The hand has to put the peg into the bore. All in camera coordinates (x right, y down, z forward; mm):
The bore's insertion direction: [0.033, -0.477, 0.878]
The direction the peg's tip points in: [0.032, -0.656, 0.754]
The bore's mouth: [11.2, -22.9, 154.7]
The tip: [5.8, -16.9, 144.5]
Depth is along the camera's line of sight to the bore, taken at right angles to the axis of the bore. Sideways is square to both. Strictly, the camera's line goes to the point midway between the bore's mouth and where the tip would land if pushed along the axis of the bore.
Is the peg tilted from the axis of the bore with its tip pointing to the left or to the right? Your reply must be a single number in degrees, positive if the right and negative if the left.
0.9
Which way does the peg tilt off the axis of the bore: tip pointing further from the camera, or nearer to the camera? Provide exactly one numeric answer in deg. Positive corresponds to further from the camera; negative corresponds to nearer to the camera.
-12.4
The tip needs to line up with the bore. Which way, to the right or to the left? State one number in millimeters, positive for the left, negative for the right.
-5.0
